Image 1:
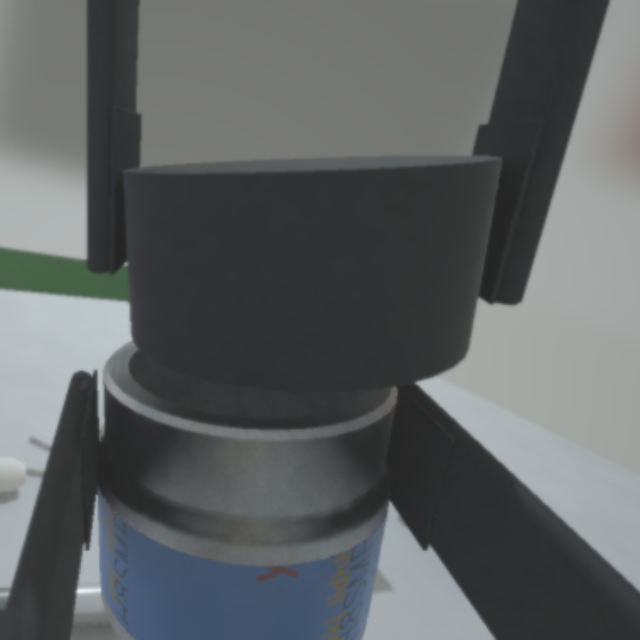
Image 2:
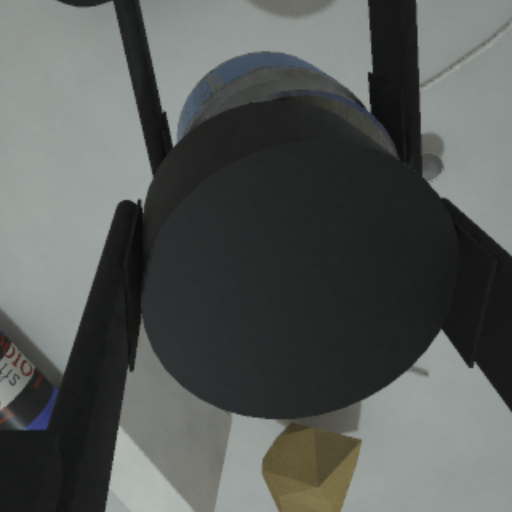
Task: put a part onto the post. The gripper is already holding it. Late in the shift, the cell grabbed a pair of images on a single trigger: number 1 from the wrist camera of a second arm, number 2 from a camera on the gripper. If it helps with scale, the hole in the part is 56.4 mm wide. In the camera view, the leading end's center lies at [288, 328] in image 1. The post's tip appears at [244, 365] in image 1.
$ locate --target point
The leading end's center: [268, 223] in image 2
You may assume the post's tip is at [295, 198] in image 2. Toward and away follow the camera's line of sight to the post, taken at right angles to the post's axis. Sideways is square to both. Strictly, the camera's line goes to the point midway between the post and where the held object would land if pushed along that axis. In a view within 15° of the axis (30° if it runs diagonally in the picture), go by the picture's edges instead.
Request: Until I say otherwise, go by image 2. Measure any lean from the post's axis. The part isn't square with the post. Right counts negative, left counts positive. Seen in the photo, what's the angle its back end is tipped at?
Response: -2°

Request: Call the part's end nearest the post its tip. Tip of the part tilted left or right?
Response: Left

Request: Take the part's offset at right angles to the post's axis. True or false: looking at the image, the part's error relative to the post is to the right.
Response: False

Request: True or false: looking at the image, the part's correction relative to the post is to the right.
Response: True

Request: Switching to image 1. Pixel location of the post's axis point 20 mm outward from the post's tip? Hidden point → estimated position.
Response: [251, 262]

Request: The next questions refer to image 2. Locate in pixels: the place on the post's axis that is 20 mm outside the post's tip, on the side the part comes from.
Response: [316, 235]

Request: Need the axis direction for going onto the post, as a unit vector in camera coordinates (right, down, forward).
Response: [-0.05, -0.36, 0.93]

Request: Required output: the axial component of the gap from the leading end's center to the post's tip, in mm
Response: 6.8

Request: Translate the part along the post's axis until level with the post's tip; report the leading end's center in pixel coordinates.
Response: [263, 211]

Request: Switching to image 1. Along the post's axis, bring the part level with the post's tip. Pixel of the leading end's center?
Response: [284, 361]
